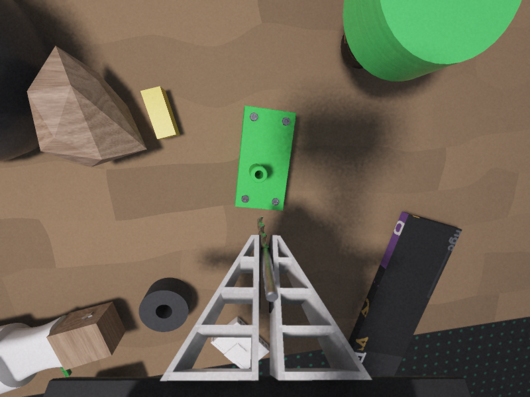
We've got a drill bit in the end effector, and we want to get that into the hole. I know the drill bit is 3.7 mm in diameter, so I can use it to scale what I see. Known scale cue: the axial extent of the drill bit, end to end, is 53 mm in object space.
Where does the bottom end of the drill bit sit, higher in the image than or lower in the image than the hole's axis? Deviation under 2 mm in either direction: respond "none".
Lower
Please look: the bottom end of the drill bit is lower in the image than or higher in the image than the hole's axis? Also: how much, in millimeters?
Lower, 20.1 mm
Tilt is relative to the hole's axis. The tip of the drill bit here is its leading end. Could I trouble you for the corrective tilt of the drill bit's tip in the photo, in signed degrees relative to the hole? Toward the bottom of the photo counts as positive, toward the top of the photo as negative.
+8°
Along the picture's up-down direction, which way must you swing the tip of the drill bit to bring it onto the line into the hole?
Downward
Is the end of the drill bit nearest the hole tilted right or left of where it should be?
right
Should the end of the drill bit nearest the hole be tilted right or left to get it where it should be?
left
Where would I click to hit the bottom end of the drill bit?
[260, 218]
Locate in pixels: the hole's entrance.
[259, 174]
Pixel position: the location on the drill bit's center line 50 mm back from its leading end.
[271, 290]
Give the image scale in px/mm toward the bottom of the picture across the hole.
1.9
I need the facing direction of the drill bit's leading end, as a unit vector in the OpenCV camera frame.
[-0.08, -0.36, 0.93]
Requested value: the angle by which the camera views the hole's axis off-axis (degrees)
9°
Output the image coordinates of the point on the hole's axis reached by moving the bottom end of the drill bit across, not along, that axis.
[261, 177]
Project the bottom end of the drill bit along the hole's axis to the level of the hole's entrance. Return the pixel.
[257, 212]
